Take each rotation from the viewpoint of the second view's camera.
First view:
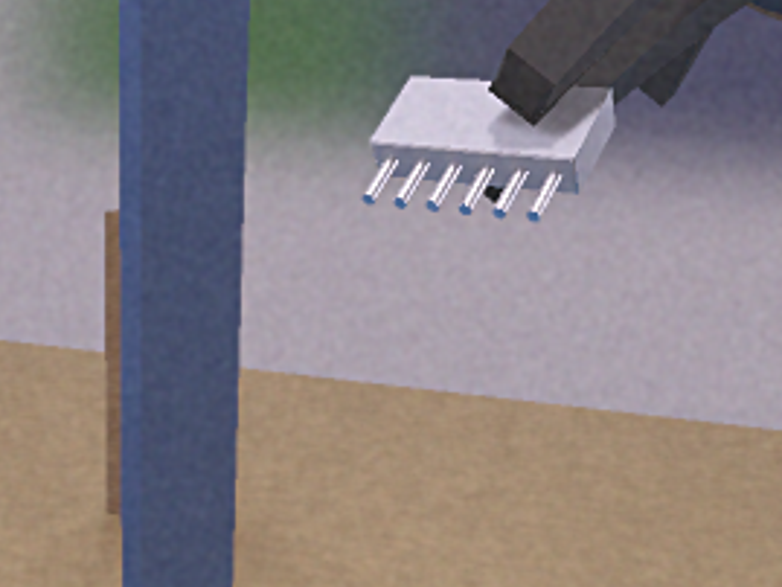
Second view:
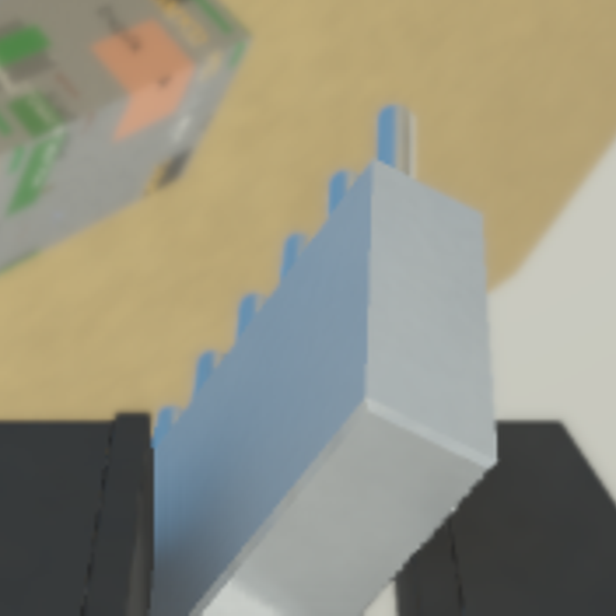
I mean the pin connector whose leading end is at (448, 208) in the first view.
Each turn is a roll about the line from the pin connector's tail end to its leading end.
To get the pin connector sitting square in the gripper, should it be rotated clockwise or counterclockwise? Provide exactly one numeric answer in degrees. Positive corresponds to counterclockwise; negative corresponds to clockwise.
29.4
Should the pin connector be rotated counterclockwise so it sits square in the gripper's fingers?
Yes
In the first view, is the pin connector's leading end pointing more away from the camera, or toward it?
Toward
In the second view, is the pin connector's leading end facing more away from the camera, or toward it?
Away
